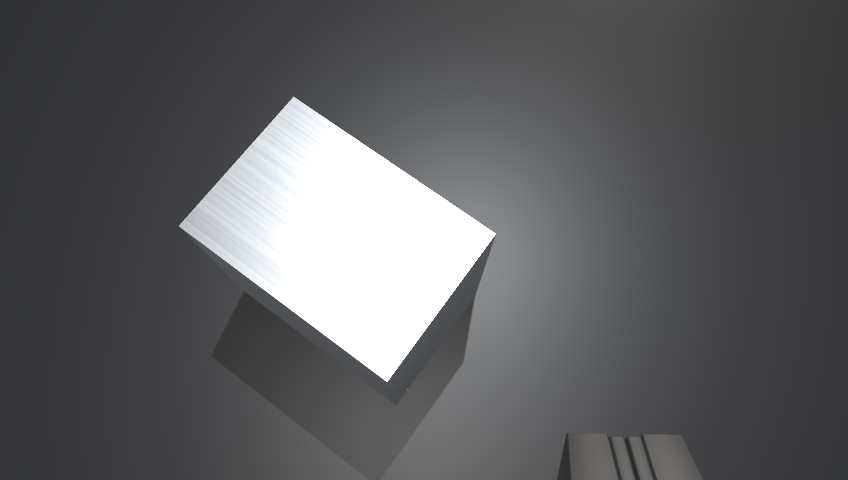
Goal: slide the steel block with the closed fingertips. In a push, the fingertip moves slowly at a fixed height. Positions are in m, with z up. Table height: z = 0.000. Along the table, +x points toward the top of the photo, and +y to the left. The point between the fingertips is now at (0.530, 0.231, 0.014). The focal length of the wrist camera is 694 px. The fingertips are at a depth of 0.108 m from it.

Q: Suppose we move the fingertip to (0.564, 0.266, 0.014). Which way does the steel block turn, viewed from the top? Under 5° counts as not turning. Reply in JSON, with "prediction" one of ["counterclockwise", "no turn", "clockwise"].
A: {"prediction": "counterclockwise"}

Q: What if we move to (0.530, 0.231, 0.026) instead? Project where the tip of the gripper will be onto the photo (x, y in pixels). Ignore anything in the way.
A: (639, 464)

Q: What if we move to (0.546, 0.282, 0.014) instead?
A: (291, 357)
